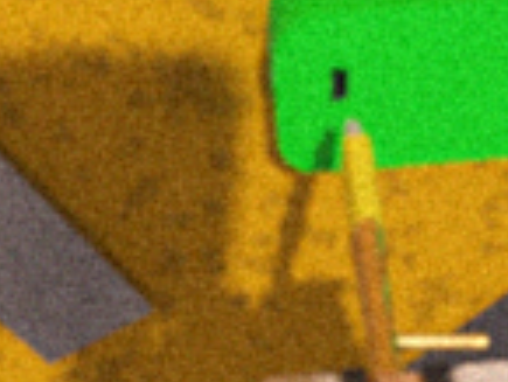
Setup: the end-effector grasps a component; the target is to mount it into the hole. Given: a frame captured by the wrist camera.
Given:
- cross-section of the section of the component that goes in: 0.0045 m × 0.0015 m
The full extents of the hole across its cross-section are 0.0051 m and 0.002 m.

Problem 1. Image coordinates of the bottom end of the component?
(351,134)
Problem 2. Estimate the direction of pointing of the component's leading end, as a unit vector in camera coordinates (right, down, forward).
[0.01, -0.58, 0.81]
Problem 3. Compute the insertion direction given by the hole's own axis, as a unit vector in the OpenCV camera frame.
[-0.04, -0.58, 0.81]
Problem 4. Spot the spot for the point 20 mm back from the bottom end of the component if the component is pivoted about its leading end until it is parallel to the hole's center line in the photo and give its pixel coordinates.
(378,245)
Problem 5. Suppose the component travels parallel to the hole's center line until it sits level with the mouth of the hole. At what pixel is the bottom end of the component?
(339,85)
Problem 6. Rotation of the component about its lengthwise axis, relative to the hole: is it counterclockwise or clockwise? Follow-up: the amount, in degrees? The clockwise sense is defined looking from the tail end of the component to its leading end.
Can't tell exactly from this view: somewhere between 13 degrees clockwise and 16 degrees counterclockwise. I'd look again from closer, or from another side.
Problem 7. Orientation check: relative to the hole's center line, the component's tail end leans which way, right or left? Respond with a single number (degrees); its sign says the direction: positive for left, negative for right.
3
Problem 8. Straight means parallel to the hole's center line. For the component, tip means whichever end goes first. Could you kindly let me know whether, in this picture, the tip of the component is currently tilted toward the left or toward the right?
The tip is tilted toward the right.
